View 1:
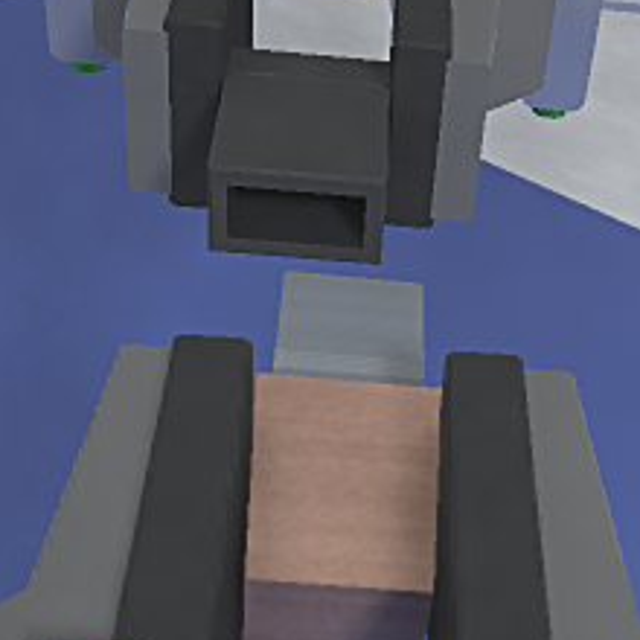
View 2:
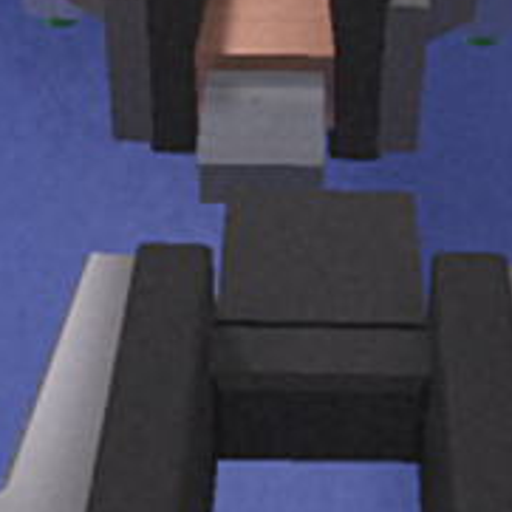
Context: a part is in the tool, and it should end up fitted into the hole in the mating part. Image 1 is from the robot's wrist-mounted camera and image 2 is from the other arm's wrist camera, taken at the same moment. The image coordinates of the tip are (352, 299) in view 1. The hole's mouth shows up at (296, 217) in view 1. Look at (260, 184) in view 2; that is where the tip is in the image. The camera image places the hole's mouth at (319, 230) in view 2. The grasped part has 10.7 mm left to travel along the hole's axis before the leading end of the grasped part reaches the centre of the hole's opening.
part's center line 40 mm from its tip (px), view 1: (337, 603)
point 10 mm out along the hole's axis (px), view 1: (290, 272)
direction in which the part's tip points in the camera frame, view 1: [-0.02, -0.70, 0.72]
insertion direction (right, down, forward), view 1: [-0.02, -0.70, 0.72]
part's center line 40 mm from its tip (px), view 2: (270, 6)
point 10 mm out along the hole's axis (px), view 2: (319, 173)
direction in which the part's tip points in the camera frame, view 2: [0.03, 0.68, -0.73]
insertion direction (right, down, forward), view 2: [0.03, 0.68, -0.73]
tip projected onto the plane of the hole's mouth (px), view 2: (257, 245)
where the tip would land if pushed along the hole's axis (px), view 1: (355, 239)
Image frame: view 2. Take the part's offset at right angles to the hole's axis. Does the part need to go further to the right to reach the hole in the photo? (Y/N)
Y
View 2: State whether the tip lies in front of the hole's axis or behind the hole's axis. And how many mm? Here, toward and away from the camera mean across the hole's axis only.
behind, 2 mm
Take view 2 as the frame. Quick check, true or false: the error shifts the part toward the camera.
False
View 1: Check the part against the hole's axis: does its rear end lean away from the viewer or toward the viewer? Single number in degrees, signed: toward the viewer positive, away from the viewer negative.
0
